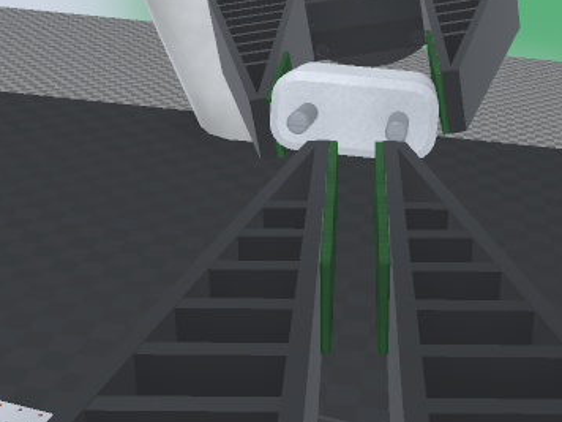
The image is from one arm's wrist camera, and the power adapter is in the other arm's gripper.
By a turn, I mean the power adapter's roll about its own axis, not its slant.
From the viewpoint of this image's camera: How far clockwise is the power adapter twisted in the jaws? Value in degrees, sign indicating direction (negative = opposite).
14

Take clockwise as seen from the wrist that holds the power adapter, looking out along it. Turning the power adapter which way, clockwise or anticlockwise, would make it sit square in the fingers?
clockwise

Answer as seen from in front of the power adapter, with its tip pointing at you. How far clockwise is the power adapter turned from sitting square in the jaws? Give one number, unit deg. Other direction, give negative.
14

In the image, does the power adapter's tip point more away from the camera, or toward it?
toward
